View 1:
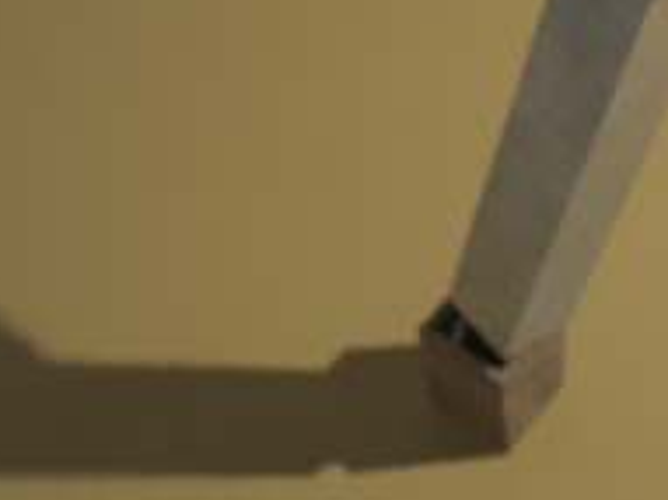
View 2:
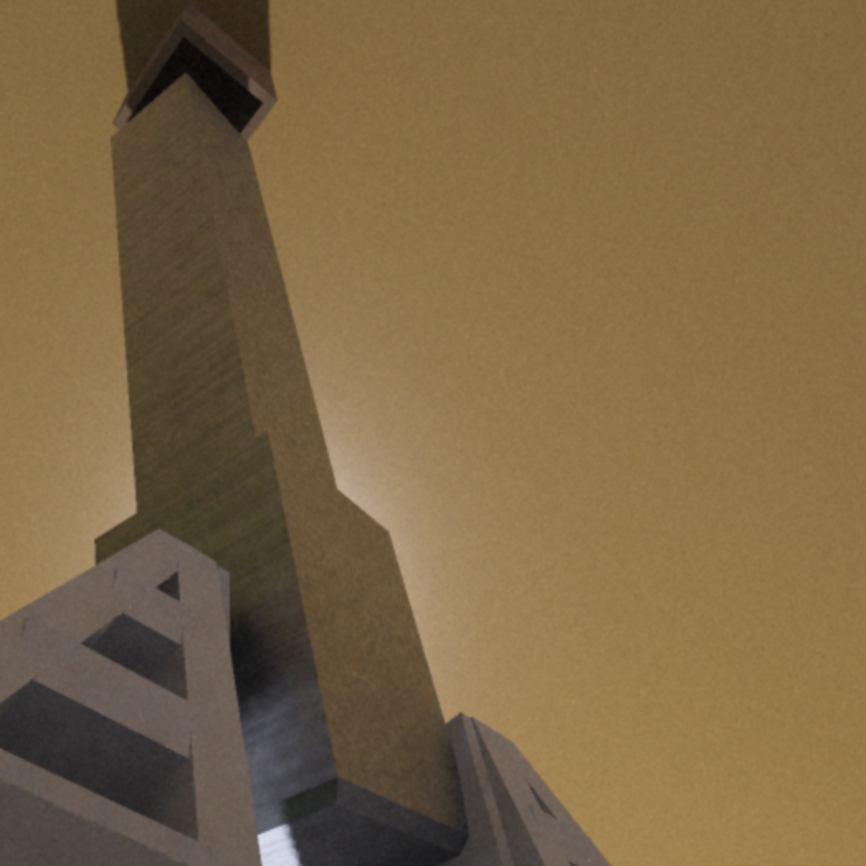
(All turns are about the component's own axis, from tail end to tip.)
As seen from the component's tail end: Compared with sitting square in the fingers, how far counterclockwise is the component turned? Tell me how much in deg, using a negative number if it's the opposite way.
-14
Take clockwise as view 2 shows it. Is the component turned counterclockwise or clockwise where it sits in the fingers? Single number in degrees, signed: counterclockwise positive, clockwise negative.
-14
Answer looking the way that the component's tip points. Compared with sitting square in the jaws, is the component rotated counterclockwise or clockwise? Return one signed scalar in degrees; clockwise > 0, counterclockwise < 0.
+14
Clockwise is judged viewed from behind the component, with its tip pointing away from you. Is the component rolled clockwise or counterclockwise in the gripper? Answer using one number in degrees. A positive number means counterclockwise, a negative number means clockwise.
-14
